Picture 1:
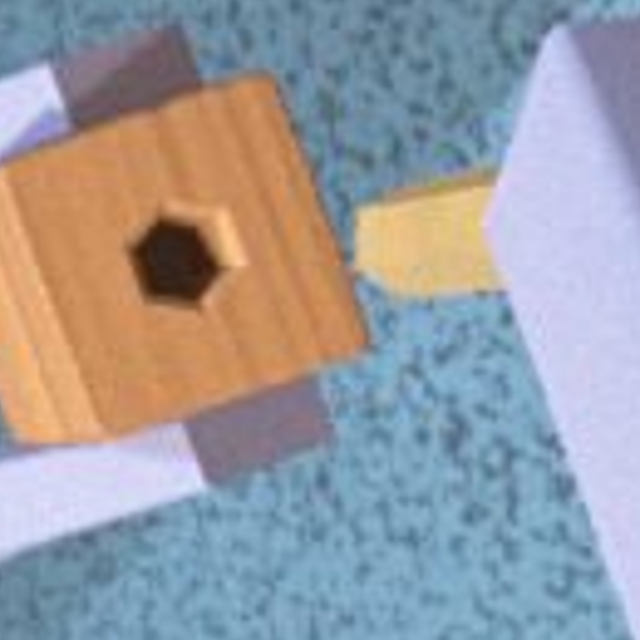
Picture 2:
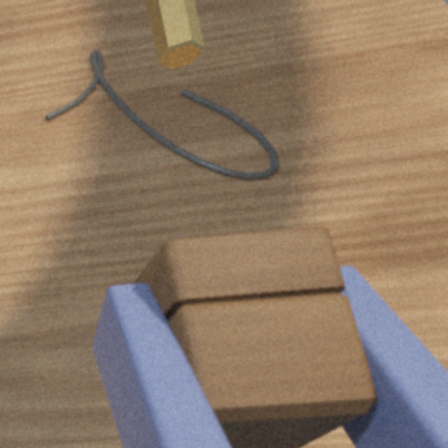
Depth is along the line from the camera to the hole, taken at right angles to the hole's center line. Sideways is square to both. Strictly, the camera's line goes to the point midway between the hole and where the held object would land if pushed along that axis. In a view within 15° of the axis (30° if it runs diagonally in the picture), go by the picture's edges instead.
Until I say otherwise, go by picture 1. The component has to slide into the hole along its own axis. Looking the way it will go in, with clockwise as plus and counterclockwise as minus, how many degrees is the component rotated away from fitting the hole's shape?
+22°

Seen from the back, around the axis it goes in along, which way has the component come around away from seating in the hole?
Clockwise

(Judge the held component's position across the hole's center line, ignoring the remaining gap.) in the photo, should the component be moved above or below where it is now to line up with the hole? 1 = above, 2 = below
1

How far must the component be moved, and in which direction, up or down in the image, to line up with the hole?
3 mm up

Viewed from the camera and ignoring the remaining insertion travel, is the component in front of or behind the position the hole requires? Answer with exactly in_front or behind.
behind

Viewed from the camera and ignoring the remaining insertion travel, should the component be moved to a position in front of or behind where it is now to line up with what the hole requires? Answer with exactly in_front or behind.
in_front
